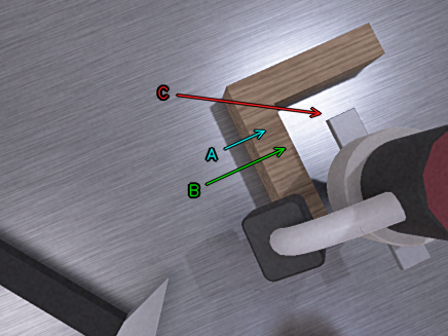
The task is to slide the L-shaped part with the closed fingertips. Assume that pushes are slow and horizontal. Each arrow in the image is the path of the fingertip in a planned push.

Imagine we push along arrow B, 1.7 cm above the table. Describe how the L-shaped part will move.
It slides, and turns counterclockwise by about 5° (seen from above).
